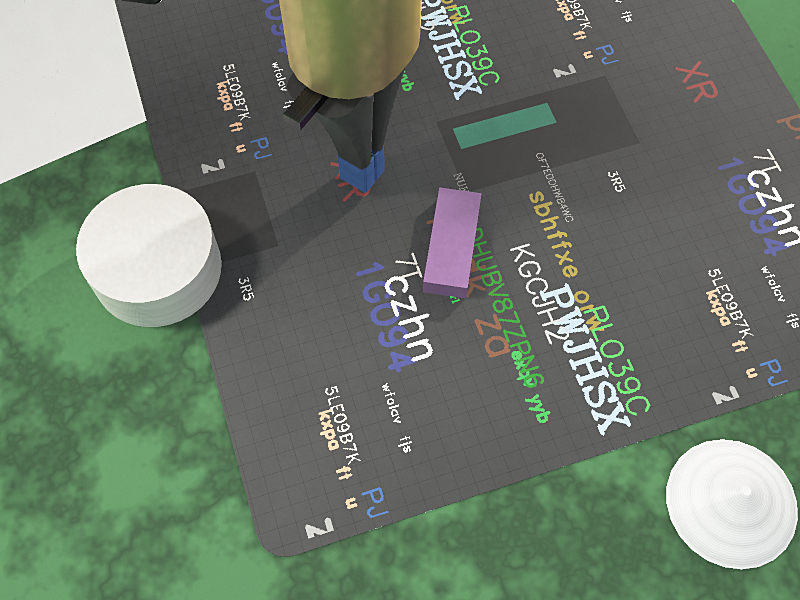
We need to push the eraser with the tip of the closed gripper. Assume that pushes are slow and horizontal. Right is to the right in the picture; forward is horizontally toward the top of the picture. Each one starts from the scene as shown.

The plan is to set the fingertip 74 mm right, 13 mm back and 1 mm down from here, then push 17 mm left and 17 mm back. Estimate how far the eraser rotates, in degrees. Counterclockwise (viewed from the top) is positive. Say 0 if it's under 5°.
25

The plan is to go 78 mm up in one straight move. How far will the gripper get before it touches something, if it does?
All the way

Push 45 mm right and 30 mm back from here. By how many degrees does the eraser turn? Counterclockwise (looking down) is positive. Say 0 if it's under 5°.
-28

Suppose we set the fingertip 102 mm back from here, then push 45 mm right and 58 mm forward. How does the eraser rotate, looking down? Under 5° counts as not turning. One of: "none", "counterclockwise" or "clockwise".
counterclockwise

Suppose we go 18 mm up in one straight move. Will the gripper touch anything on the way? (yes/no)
no

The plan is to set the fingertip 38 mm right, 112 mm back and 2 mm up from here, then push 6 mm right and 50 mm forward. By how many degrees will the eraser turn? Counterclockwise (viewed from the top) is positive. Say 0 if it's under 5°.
0

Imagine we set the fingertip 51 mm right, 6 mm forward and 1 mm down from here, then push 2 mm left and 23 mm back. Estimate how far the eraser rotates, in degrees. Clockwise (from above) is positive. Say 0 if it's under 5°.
0

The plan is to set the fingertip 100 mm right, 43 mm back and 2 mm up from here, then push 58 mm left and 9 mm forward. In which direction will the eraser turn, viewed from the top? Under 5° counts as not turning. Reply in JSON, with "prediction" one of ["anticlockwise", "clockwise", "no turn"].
{"prediction": "anticlockwise"}

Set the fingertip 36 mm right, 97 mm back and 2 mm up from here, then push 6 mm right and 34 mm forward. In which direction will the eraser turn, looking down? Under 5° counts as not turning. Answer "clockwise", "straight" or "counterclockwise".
straight

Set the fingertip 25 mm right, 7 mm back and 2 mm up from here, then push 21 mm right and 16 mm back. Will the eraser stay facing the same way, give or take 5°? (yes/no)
no

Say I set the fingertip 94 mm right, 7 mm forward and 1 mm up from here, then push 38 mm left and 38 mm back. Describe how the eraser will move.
It slides, and turns counterclockwise by about 25° (seen from above).

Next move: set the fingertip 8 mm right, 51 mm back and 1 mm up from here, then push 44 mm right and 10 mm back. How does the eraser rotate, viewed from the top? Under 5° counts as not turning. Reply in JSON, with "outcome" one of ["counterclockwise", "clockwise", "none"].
{"outcome": "counterclockwise"}

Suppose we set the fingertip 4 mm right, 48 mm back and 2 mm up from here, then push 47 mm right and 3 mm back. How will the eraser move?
It slides, and turns counterclockwise by about 45° (seen from above).
